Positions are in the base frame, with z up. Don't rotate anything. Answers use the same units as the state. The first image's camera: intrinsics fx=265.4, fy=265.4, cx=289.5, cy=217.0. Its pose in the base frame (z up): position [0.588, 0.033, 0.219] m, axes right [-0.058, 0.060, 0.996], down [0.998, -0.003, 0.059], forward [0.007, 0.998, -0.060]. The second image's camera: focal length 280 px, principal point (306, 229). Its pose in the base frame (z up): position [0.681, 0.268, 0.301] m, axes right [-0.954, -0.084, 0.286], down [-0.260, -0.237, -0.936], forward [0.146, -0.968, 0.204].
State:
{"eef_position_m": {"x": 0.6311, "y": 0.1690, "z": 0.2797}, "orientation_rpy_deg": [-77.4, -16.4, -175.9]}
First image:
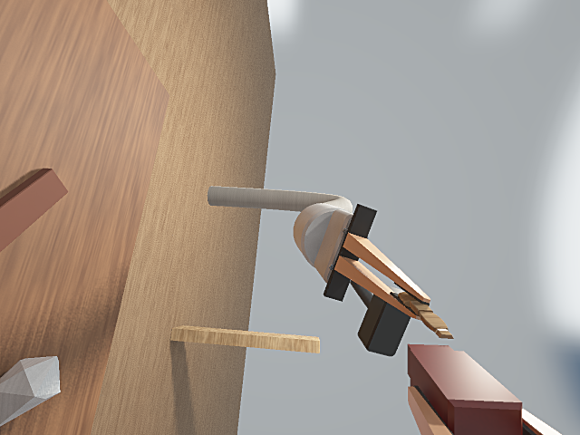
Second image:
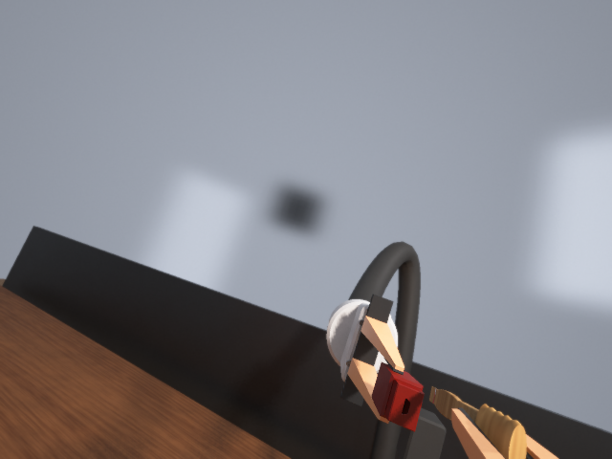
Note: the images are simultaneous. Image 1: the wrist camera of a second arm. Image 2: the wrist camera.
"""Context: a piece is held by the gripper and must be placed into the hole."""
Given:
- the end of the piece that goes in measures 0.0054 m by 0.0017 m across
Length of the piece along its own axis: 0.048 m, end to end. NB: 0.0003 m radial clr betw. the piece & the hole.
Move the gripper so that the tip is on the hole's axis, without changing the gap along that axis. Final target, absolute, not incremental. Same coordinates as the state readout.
{"x": 0.6384, "y": 0.1691, "z": 0.2709}

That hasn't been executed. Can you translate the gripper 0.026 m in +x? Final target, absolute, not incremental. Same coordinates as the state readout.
{"x": 0.6571, "y": 0.1690, "z": 0.2797}

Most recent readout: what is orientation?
[-77.4, -16.4, -175.9]
